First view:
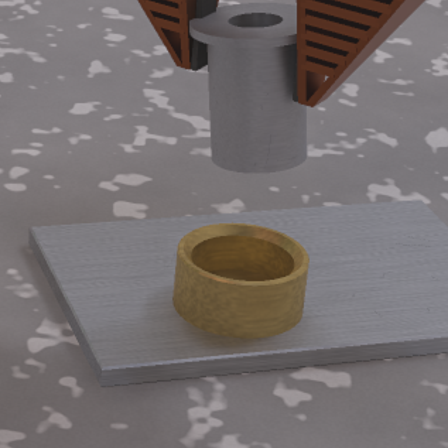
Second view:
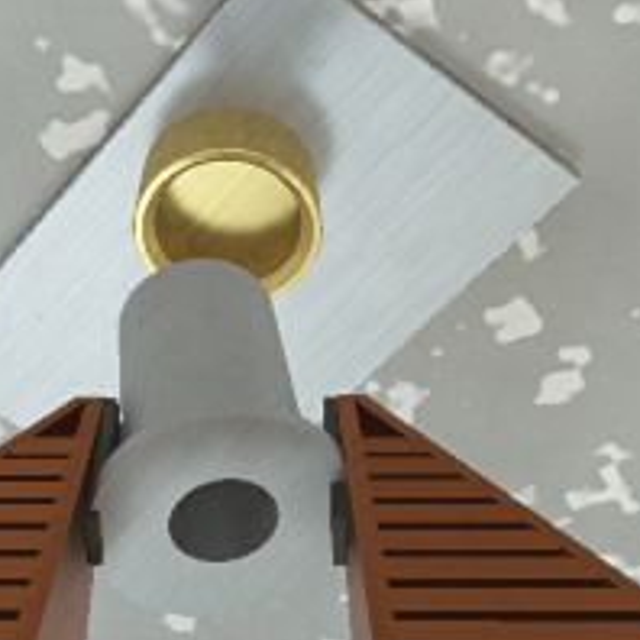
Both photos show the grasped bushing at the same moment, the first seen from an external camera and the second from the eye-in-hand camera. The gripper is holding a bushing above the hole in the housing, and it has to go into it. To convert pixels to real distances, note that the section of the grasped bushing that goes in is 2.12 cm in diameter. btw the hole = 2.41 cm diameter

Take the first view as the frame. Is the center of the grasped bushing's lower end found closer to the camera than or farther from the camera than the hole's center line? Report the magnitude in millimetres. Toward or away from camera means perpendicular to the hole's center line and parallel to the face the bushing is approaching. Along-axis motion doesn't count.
closer, 5.2 mm

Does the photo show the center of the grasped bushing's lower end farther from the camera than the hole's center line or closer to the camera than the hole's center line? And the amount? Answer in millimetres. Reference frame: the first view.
closer, 5.2 mm

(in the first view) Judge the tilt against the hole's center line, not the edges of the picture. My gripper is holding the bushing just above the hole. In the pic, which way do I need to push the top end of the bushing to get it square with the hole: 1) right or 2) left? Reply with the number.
1

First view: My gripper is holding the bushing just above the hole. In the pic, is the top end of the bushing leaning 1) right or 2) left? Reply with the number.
2

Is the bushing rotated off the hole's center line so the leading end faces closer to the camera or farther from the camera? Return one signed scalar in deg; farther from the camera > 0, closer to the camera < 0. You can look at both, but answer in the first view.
-4

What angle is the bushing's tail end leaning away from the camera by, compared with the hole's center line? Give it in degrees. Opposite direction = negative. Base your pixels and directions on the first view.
4

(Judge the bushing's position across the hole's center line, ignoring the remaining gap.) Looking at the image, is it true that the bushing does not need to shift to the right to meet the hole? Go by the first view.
Yes
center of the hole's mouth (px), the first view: (243, 252)
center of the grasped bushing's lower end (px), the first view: (259, 156)
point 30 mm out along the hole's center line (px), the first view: (256, 133)
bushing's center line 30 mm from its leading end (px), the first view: (255, 26)
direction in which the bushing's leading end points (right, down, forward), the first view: [0.05, 0.94, 0.35]
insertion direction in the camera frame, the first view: [-0.07, 0.91, 0.42]
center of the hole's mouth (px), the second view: (227, 232)
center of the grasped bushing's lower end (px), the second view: (197, 324)
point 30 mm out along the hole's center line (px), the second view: (222, 365)
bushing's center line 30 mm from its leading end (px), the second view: (222, 510)
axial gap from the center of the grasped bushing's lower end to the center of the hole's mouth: 26.8 mm
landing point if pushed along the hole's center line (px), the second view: (205, 211)
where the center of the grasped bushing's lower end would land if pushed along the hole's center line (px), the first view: (247, 263)
